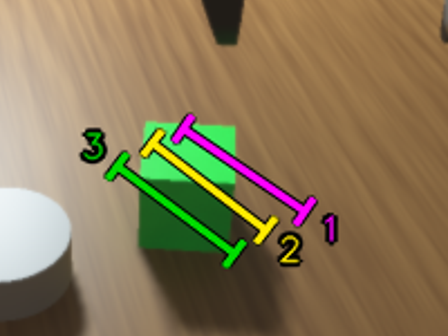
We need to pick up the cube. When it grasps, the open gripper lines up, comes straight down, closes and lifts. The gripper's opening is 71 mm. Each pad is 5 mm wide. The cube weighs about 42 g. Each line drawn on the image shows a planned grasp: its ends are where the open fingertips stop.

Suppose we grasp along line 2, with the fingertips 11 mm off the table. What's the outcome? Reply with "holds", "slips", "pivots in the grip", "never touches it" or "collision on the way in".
slips
